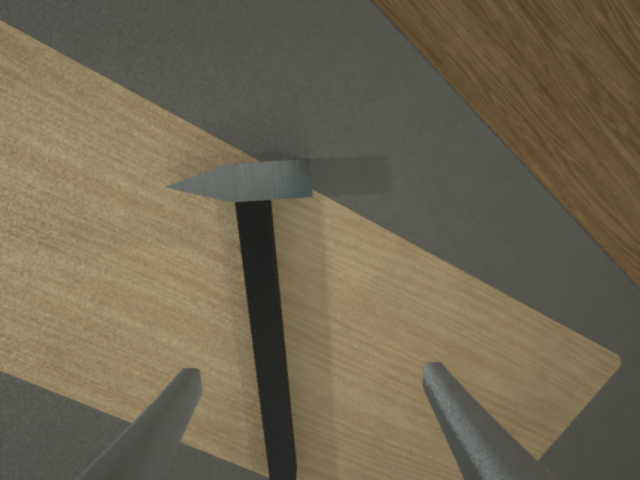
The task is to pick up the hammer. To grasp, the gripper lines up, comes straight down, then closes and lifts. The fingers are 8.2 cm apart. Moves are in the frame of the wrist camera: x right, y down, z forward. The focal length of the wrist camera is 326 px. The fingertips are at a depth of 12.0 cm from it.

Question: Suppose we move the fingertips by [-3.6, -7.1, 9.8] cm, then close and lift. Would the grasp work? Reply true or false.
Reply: true
